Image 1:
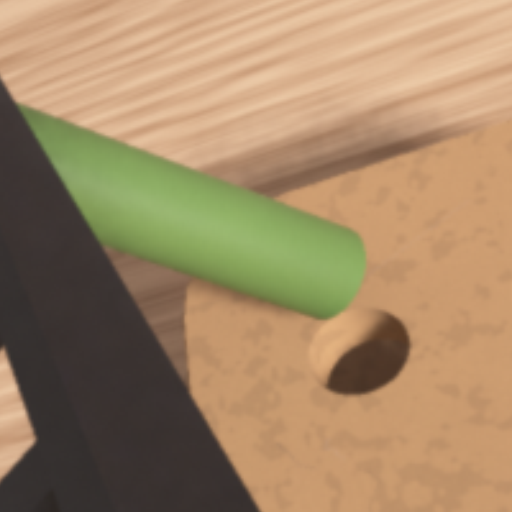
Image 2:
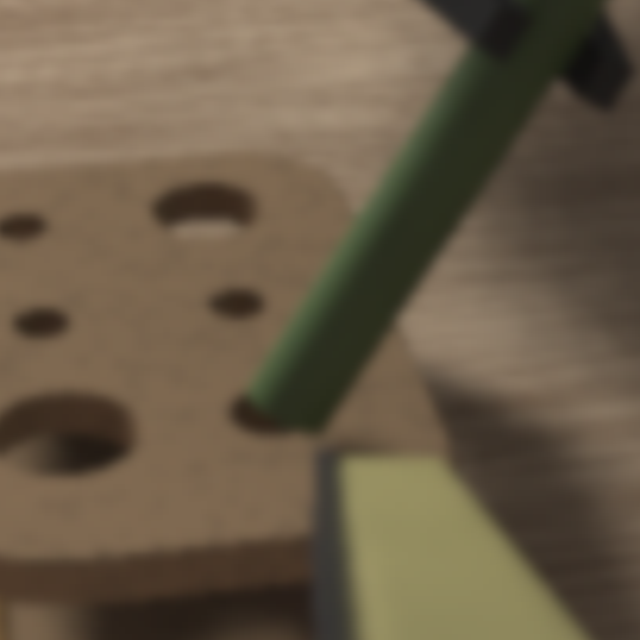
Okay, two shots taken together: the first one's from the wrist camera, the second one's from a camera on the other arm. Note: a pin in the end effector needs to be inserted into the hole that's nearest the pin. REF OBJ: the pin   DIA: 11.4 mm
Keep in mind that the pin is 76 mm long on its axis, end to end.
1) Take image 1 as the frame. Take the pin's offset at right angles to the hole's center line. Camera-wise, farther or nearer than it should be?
Farther

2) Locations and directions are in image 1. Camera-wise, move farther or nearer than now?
Nearer

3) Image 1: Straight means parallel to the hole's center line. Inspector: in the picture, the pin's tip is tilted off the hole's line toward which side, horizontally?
Right
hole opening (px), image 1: [358, 350]
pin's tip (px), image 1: [331, 273]
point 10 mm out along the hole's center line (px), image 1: [330, 302]
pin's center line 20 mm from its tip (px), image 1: [190, 222]
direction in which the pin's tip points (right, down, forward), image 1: [0.89, 0.30, 0.34]
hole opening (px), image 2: [273, 411]
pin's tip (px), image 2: [285, 409]
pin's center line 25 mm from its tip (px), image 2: [389, 250]
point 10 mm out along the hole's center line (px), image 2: [273, 346]
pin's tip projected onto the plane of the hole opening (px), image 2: [285, 444]
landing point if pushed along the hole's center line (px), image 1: [346, 298]

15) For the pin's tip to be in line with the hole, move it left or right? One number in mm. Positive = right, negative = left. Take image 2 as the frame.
-2

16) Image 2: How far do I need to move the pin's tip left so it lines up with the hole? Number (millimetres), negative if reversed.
2

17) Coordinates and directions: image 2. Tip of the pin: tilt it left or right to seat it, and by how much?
Right by 31°

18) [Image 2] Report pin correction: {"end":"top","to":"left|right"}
{"end":"top","to":"left"}

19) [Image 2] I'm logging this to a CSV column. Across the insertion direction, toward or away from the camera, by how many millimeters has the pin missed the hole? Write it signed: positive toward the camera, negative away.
8
